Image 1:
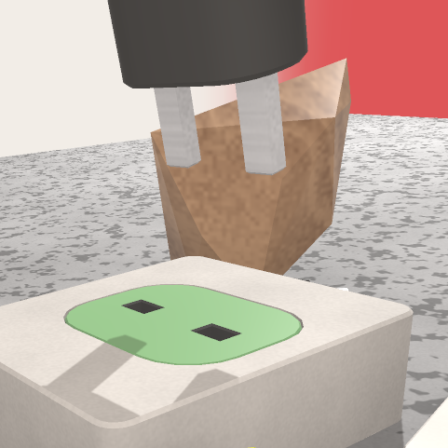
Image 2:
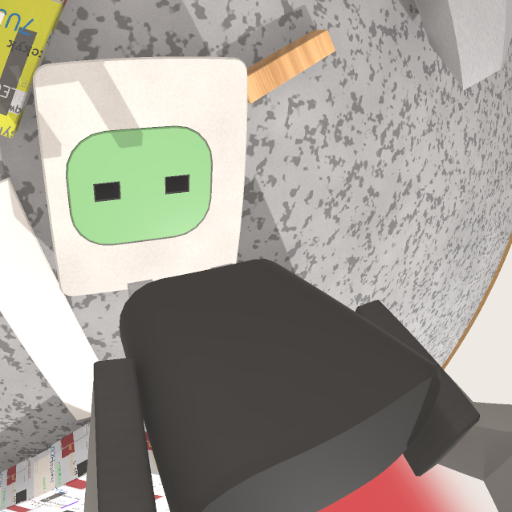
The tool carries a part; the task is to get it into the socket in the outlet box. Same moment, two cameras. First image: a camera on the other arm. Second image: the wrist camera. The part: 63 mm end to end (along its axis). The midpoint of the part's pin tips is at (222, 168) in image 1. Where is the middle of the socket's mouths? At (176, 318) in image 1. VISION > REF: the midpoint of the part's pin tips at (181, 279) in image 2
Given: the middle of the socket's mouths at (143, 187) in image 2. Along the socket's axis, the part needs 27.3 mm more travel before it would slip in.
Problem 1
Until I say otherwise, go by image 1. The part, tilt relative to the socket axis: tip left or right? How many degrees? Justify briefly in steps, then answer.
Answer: Tip at (222, 168)
20 mm back along its center line: (208, 65)
If it were straight, that would be at (223, 61)
The difference has a component of 14.9 px left
At about 5.4 px/mm, that's 14.9 / 5.4 = 2.8 mm
Its tail end leans asin(2.8 / 20) = 8° that way, so its tip points right
Final answer: 8 degrees right
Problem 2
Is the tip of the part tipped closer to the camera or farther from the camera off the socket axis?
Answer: farther
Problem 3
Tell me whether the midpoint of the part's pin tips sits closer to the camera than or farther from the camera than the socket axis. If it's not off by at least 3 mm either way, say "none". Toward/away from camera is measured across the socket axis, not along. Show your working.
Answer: Image 1: tip at (222, 168), socket at (176, 318)
Image 2: tip at (181, 279), socket at (143, 187)
Let g be the gap along the axis, d the offset away from image 1's camera, and s the offset to the right in image 1
s ≈ 9.3 mm
In image 1 it looks 30.1 mm out along the axis: 0.94 g + 0.34 d - 0.01 s = 30.1
In image 2 it looks 24.9 mm out along the axis: 0.39 g + 0.89 d + 0.24 s = 24.9
Solving: g = 27.2 mm, d = 13.5 mm
Final answer: farther
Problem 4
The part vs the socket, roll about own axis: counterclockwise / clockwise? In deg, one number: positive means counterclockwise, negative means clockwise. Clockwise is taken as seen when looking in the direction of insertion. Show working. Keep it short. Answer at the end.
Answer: Across its tip, its midline runs from (173, 163) to (279, 172)
Matched to the socket, that would run from (175, 163) to (277, 173)
So it's rolled about 2° counterclockwise
Final answer: 2
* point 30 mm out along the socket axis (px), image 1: (174, 166)
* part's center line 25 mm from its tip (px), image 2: (220, 327)
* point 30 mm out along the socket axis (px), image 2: (173, 230)
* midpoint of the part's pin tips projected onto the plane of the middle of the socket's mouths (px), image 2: (155, 233)
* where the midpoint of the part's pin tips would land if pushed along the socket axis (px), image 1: (222, 296)
